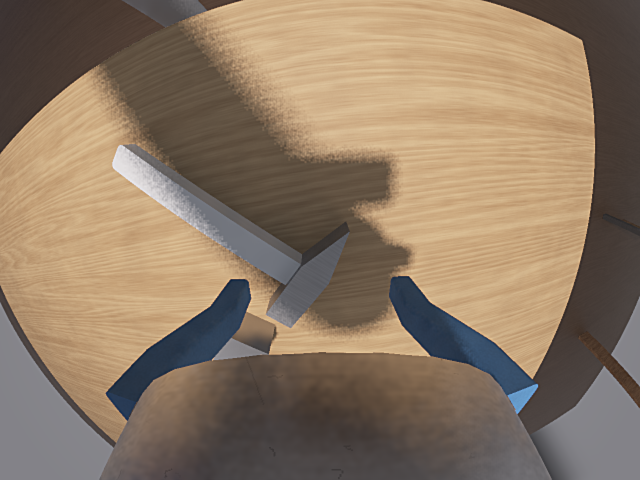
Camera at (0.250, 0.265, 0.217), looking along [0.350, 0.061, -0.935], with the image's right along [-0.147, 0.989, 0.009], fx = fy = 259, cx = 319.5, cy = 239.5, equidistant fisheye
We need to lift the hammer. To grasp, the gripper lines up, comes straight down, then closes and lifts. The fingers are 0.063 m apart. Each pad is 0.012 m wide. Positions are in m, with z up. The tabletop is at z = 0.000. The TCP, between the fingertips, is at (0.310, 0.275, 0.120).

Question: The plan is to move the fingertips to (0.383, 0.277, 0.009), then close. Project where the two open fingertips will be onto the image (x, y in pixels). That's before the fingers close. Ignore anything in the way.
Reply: (276, 294) and (342, 293)

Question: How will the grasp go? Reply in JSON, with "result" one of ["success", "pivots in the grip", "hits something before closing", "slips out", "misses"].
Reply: {"result": "hits something before closing"}

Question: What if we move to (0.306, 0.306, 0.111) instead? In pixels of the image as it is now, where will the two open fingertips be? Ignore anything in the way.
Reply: (319, 283) and (443, 277)

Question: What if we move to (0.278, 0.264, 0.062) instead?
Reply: (257, 193) and (360, 191)

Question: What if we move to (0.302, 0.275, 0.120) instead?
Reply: (250, 275) and (394, 273)

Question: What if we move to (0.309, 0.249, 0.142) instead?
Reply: (175, 304) and (336, 308)

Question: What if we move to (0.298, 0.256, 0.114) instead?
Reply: (213, 255) and (351, 253)

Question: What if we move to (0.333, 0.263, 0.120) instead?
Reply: (227, 324) and (354, 325)

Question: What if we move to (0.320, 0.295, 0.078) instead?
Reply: (297, 272) and (398, 270)

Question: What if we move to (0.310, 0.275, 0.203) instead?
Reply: (182, 472) and (464, 467)
